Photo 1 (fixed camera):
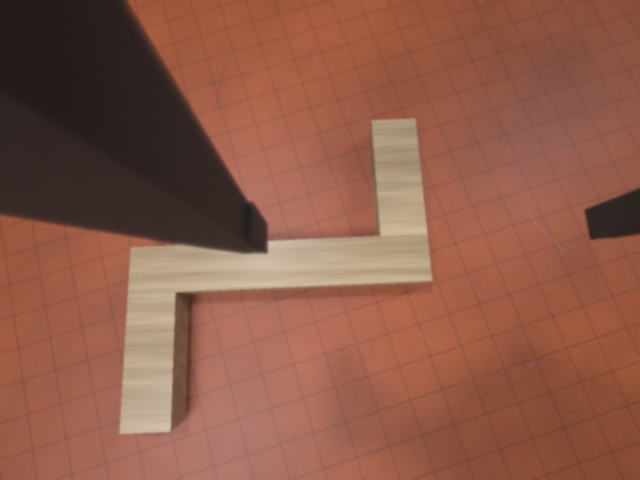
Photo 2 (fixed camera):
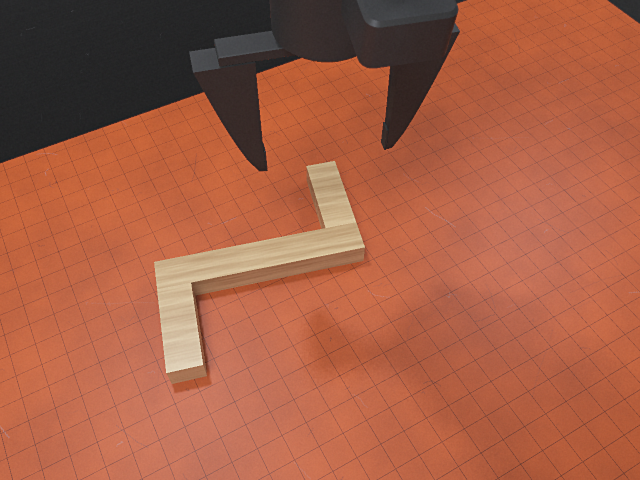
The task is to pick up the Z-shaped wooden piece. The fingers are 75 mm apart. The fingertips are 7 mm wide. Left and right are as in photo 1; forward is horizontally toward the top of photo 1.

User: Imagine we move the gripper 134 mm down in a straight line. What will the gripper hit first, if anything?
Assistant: The Z-shaped wooden piece
